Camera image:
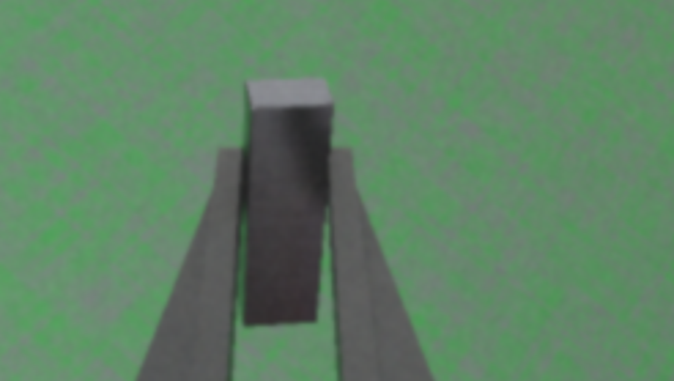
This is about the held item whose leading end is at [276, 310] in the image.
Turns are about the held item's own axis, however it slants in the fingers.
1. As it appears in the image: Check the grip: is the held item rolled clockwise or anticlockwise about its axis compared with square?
Anticlockwise
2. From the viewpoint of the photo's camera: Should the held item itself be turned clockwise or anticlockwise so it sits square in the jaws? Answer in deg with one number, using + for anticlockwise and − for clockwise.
-9
